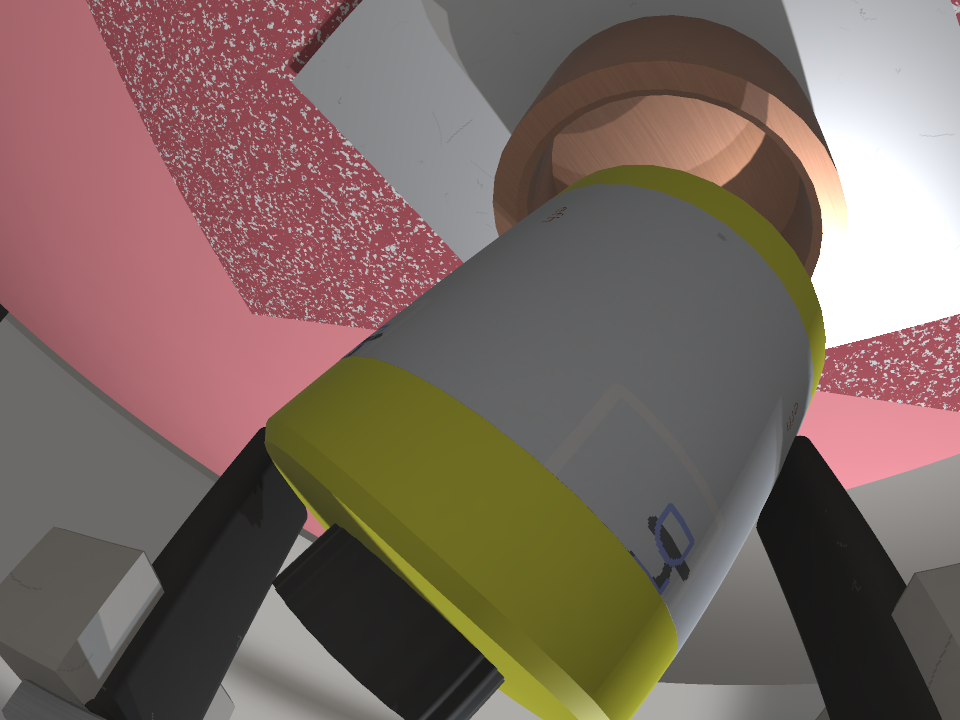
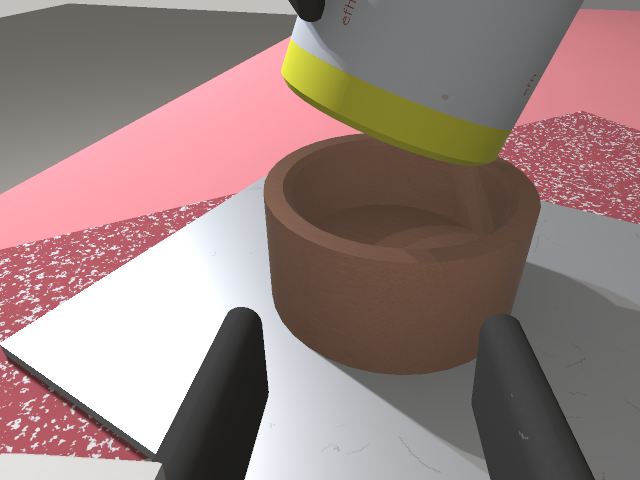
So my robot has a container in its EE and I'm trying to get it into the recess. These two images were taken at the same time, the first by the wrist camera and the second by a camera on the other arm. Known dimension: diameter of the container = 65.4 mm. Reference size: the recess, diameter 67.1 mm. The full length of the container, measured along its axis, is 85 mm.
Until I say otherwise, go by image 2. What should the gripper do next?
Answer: Tilt the container's tail end 19° left and 9° toward the camera, pivoting on its leading end. Shift the container 4.8 mm right and 1.4 mm toward the camera. Then push it straight in.
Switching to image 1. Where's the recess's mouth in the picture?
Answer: (667, 238)
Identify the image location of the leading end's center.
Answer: (671, 314)
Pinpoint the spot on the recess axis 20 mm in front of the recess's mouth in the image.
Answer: (658, 296)
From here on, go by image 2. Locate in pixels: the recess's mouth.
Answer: (397, 182)
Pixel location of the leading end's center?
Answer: (386, 116)
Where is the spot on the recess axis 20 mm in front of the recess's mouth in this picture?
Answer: (403, 120)
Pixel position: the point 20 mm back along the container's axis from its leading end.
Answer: (416, 47)
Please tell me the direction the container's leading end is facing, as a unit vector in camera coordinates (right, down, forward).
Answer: [-0.34, 0.83, 0.44]
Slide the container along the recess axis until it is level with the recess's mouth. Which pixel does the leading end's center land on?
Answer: (382, 179)
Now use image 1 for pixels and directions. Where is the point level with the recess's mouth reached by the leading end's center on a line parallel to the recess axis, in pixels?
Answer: (679, 253)
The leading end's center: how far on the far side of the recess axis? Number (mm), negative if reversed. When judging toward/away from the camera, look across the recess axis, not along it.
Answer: 3.8
